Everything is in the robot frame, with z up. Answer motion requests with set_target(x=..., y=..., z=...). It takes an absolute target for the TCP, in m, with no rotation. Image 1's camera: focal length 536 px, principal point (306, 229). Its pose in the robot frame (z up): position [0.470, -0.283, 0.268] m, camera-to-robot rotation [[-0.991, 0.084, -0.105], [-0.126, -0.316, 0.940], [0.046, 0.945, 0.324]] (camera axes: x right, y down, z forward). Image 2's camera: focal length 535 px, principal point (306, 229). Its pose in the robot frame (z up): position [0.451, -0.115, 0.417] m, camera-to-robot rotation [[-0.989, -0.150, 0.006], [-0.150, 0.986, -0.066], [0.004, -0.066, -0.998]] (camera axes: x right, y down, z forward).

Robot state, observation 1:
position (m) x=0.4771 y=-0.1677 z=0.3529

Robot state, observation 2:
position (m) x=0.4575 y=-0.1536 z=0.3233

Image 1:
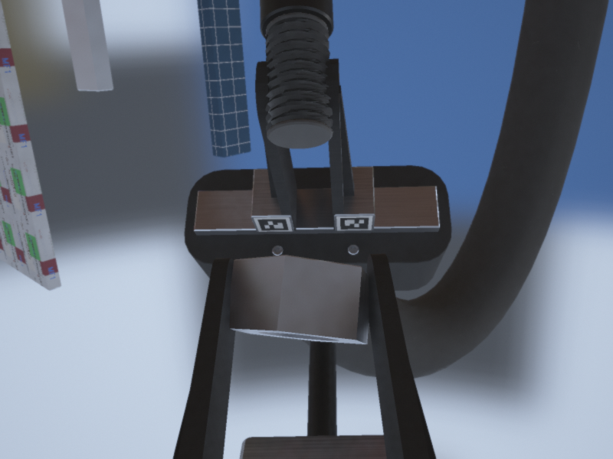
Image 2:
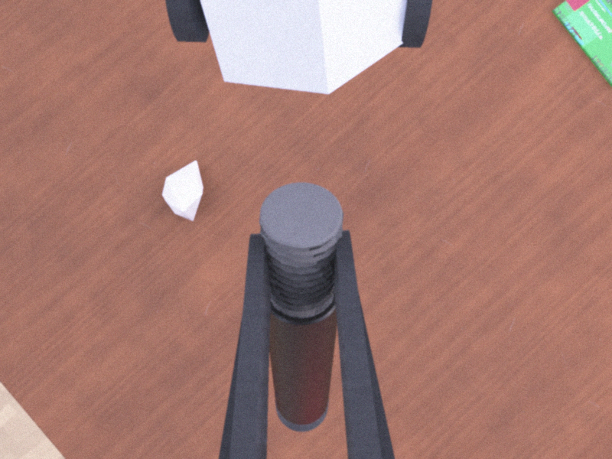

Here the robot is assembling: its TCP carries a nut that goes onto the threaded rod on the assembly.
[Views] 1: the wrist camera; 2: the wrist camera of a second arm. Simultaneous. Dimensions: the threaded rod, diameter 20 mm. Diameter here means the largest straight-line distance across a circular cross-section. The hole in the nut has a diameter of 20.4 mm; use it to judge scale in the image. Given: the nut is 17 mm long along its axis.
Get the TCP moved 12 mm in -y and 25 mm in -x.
set_target(x=0.4325, y=-0.1656, z=0.3233)

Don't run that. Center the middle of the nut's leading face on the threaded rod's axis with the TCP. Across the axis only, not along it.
set_target(x=0.4573, y=-0.1455, z=0.3284)

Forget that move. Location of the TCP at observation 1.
x=0.4771 y=-0.1677 z=0.3529
